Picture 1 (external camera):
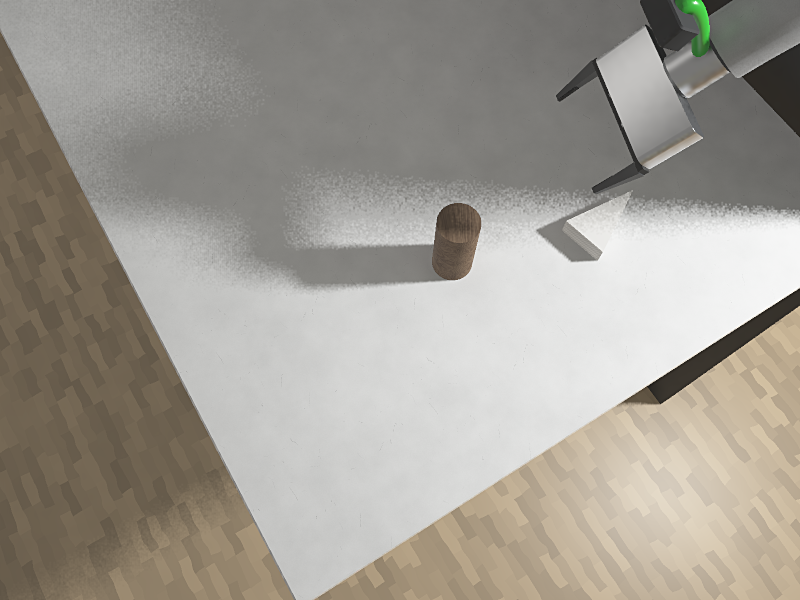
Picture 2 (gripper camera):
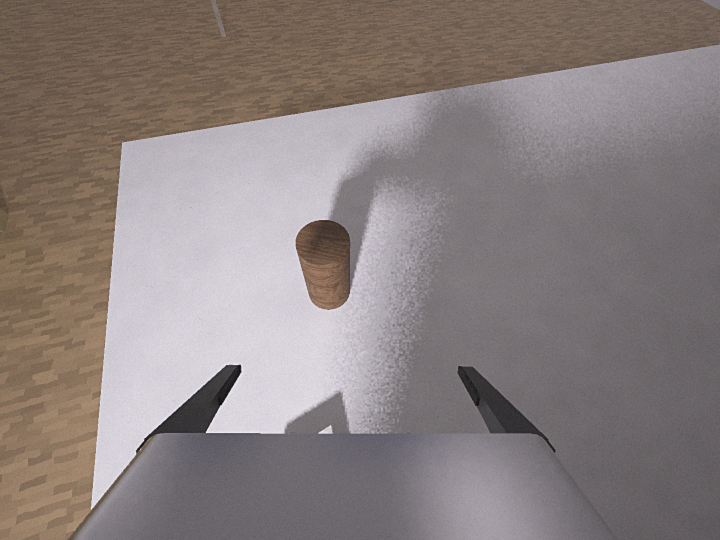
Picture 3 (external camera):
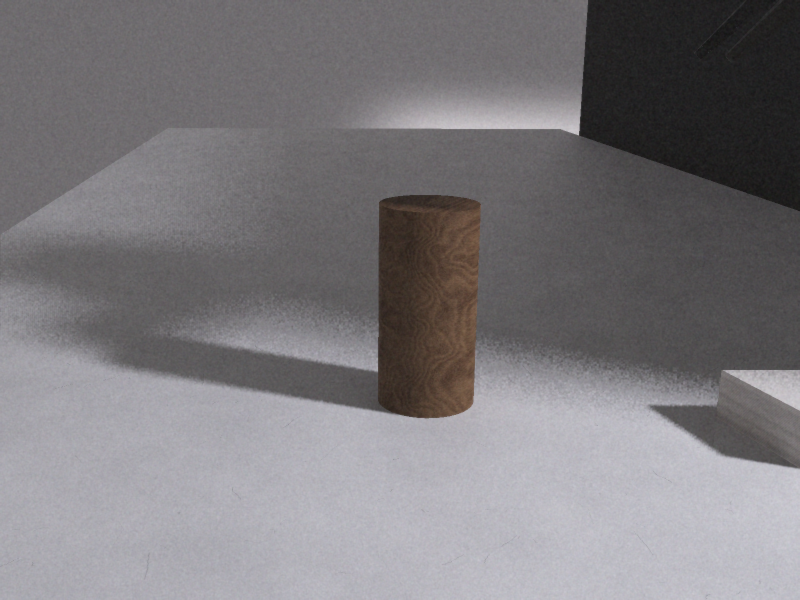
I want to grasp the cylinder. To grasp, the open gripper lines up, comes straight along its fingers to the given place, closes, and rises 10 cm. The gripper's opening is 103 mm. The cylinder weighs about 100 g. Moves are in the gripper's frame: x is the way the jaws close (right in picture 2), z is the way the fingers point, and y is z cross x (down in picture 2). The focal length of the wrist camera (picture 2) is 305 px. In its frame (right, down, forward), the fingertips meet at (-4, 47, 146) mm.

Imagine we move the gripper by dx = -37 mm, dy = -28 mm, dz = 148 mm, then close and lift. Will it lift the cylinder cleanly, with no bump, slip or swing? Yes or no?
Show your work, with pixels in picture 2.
Open fingertips: (256, 247) and (368, 249)
Their height above the table: 78 mm
Way in: clear.
The fingers overlap it by 29 mm from their tips.
Width at the pads: 47 mm
Once gripped, the pads press on it about 10° from head-on.
Weight: about 100 g
Center of mass: (326, 269)
The pads can hold that.
Answer: Yes

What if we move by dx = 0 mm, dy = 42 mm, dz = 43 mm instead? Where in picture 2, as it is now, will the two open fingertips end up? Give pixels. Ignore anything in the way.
(270, 386) and (429, 387)

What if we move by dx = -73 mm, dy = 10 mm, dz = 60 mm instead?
(163, 328) and (319, 330)

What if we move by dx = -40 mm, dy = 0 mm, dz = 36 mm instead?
(193, 331) and (369, 333)

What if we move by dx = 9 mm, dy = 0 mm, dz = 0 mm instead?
(259, 368) and (475, 369)
